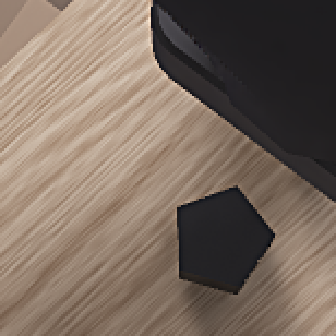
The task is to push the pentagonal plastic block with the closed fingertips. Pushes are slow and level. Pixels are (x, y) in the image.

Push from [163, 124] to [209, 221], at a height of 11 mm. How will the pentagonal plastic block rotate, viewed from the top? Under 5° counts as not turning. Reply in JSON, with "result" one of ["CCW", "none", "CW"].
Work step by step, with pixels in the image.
In the image, it goes mostly down.
The center of mass is at [220, 242].
The push's line passes through the center of mass.
Pushing down, through the center of mass, slides it with almost no turn.
Answer: {"result": "none"}
